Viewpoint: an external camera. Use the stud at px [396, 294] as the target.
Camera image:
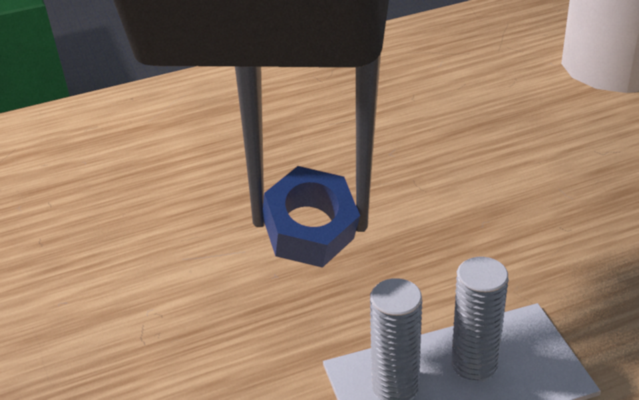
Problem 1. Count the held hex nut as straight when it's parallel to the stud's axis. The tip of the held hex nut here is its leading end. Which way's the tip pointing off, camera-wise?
Away from the camera.

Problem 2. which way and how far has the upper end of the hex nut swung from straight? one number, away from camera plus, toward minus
-17°

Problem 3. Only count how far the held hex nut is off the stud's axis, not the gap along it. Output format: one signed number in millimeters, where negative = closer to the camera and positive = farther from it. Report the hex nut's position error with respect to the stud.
25.5

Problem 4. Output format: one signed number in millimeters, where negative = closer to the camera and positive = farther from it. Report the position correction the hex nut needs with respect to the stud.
-25.5

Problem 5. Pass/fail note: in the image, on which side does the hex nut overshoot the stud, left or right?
Left

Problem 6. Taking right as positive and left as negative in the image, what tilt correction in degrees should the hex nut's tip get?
8°

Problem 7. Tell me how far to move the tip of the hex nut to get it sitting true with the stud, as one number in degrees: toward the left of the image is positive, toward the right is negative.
-8°

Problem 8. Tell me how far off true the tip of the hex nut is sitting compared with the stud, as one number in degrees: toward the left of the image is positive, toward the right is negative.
8°
